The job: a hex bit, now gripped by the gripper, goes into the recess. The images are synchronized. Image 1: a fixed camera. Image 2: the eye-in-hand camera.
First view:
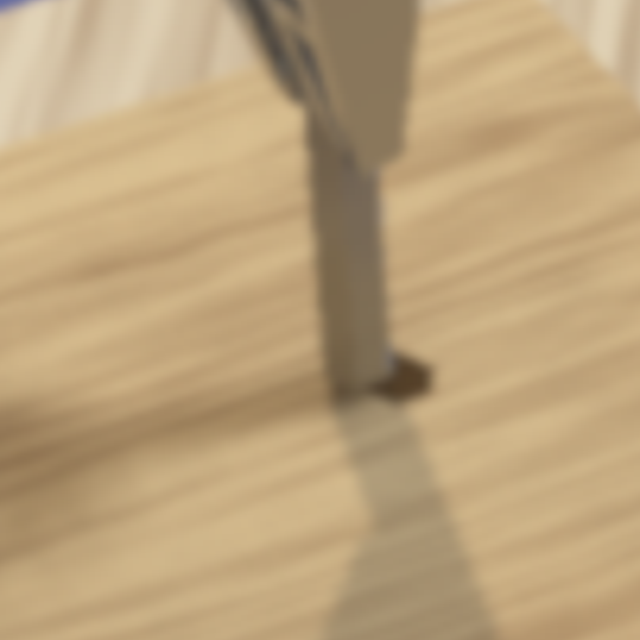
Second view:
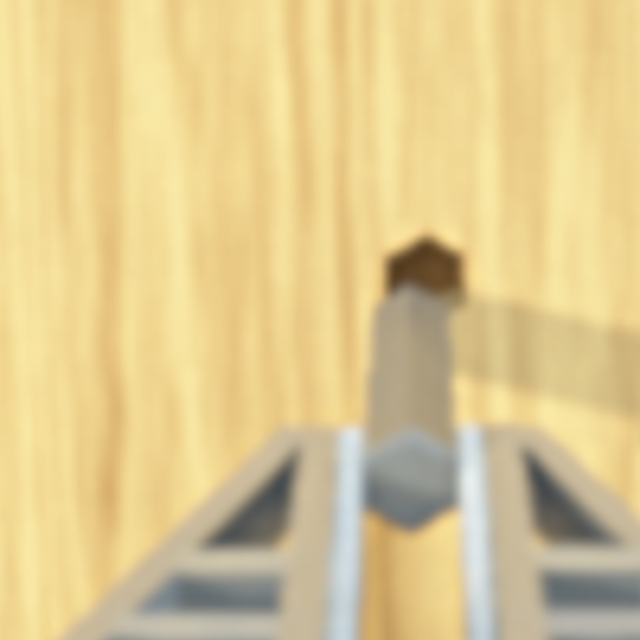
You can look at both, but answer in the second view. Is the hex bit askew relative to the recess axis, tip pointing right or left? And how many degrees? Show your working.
Tip at (410, 327)
30 mm back along its center line: (410, 449)
If it were straight, that would be at (430, 413)
The difference has a component of 19.4 px left
At about 15.77 px/mm, that's 19.4 / 15.77 = 1.2 mm
Its rear end leans asin(1.2 / 30) = 2° that way, so its tip points right
=> right, 2 degrees
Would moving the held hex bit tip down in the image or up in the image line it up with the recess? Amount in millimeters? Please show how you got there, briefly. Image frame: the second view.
Tip at (410, 327), recess at (426, 280)
Gap along the axis ≈ 1.7 mm
Pushed straight in, it lands at (409, 323)
Its miss has a component of 43.2 px down in the image
Scale that way ≈ 12.83 px/mm
Offset = 43.2 / 12.83 = 3.4 mm
=> up, 3.4 mm
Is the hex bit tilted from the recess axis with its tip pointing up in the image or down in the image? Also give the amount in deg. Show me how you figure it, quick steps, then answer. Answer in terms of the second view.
Tip at (410, 327)
30 mm back along its center line: (410, 449)
If it were straight, that would be at (430, 413)
The difference has a component of 36.7 px down in the image
At about 15.35 px/mm, that's 36.7 / 15.35 = 2.4 mm
Its rear end leans asin(2.4 / 30) = 5° that way, so its tip points up in the image
=> up, 5 degrees
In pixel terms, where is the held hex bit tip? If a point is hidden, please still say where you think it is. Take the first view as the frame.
(357, 366)
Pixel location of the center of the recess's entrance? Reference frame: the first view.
(397, 378)
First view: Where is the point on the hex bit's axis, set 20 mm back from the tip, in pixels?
(345, 196)
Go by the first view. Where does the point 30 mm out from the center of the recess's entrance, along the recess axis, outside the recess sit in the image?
(412, 119)
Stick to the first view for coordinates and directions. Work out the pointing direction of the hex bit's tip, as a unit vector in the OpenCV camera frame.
[0.06, 0.77, 0.63]
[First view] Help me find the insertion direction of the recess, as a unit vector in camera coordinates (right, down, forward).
[-0.03, 0.77, 0.63]
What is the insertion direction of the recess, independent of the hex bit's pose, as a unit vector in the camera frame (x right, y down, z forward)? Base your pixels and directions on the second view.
[-0.03, -0.12, 0.99]
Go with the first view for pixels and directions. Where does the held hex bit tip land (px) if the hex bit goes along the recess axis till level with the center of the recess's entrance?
(357, 380)
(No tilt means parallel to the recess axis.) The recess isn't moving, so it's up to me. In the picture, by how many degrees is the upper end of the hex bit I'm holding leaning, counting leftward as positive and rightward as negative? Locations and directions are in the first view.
5°
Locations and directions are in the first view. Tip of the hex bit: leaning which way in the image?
Right
